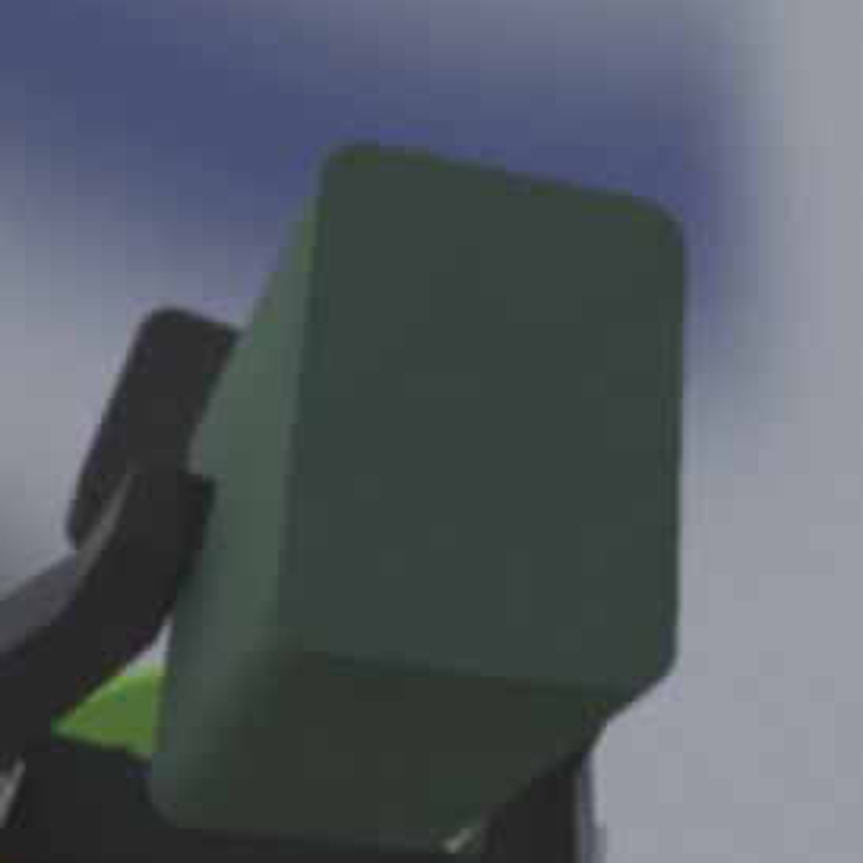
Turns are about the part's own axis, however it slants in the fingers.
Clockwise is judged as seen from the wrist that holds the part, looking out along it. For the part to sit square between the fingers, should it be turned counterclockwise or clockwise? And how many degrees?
Counterclockwise, 11°
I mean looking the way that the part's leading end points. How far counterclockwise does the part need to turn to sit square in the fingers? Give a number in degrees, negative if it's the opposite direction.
11
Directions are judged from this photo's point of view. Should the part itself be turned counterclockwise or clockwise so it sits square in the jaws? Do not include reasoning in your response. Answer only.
Clockwise
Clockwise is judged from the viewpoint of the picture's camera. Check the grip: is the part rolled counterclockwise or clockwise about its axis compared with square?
Counterclockwise
